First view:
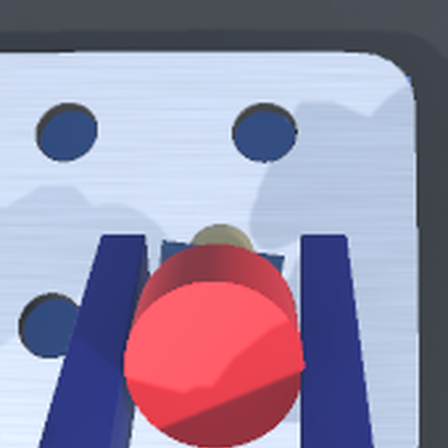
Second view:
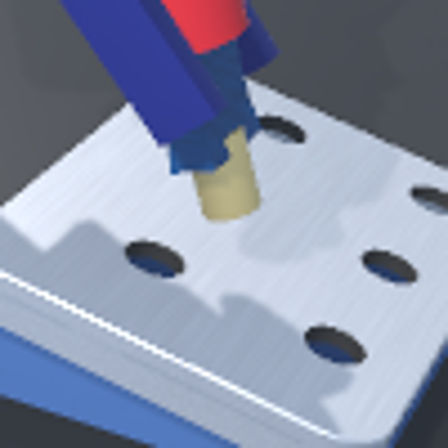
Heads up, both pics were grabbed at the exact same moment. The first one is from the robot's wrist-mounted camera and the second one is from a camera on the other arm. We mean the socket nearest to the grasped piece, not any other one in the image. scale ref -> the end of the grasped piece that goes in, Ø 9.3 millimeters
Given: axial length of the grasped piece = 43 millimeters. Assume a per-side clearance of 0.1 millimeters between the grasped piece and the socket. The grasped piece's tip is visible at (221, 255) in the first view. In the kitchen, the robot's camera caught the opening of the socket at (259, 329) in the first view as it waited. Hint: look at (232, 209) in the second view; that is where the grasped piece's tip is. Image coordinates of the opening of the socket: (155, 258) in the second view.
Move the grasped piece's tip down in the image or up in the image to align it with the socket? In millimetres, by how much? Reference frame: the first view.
down, 8 mm
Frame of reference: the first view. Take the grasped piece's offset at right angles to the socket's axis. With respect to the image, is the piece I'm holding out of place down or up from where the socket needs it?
up
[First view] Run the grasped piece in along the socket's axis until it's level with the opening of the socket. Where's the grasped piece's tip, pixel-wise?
(226, 276)
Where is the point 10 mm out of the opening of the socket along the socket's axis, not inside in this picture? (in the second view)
(173, 204)
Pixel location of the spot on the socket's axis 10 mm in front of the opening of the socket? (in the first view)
(255, 313)
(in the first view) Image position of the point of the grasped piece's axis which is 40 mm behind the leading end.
(214, 357)
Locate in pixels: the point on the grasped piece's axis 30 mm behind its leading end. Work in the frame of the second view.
(184, 26)
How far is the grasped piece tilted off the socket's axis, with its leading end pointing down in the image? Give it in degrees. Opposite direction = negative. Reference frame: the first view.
-32.2
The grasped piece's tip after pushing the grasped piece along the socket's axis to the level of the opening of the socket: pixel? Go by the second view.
(211, 267)
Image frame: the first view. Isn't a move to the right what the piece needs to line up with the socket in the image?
Yes
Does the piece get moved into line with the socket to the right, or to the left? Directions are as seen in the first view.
right
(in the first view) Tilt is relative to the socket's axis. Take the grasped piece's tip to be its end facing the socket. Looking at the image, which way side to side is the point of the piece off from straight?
Left
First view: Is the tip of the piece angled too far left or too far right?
Too far left
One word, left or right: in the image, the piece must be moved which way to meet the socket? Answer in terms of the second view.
left
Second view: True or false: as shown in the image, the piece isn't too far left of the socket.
True
